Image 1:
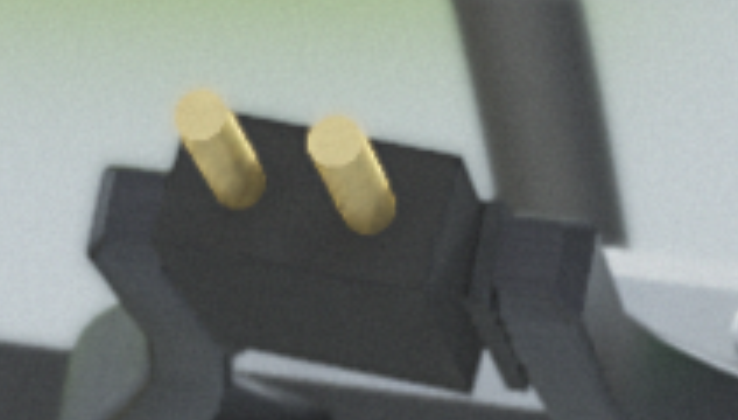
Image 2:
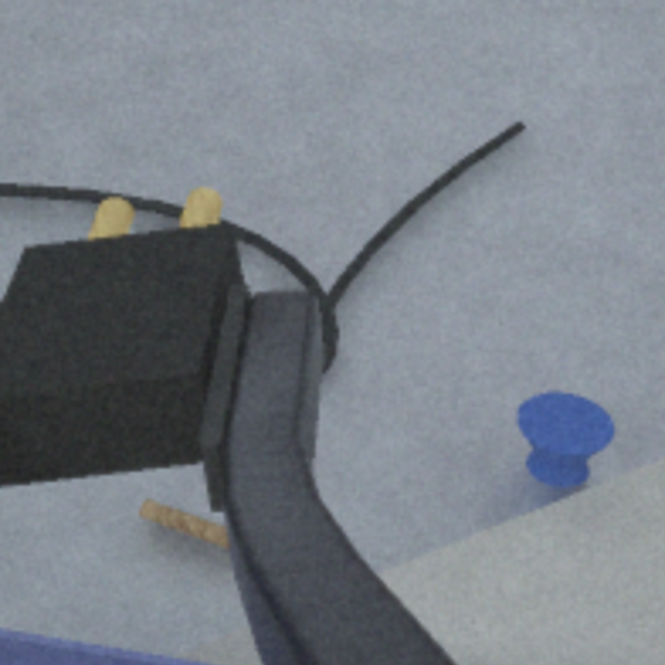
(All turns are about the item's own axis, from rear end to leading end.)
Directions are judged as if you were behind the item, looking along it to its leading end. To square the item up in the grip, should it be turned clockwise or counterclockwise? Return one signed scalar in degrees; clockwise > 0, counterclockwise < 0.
4
